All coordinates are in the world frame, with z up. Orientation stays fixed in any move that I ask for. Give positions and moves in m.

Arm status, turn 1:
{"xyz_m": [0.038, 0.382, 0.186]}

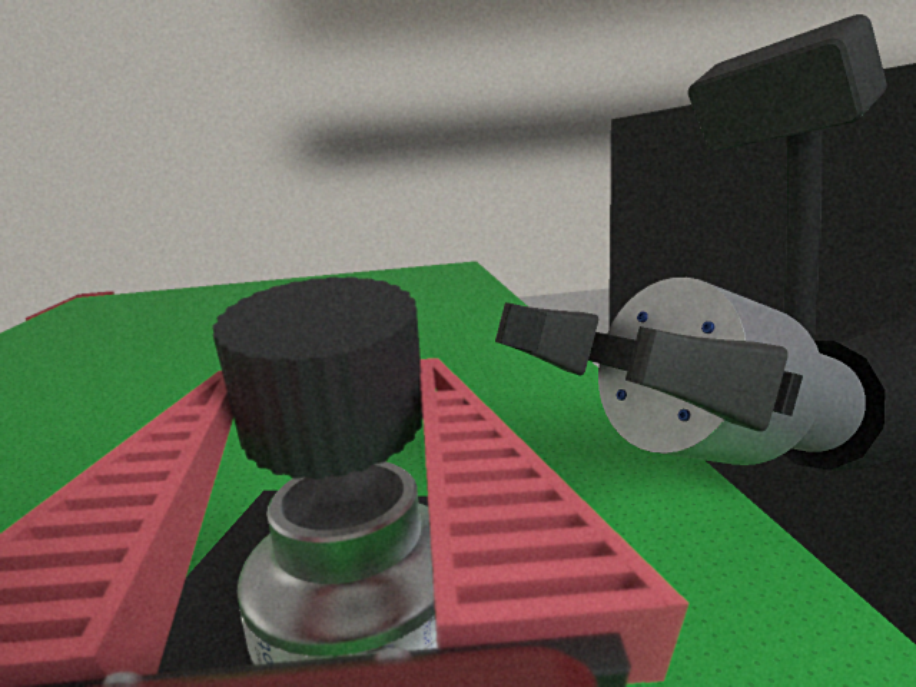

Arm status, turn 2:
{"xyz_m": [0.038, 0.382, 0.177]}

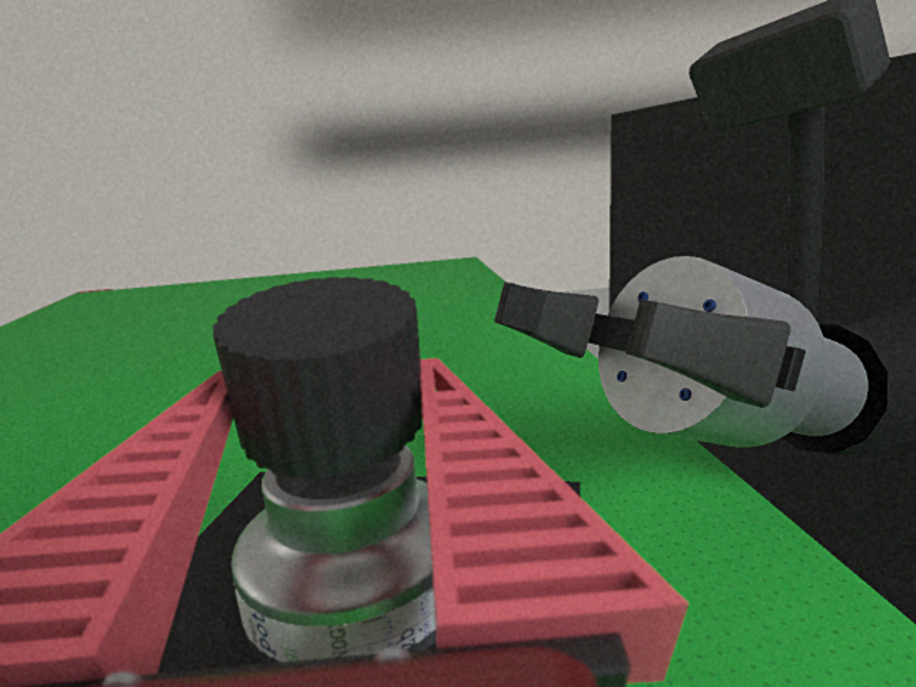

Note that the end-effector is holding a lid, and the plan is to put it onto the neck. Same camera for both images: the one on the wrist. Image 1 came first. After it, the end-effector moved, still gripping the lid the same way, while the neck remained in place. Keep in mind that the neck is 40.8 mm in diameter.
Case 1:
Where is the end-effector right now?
[0.038, 0.382, 0.177]
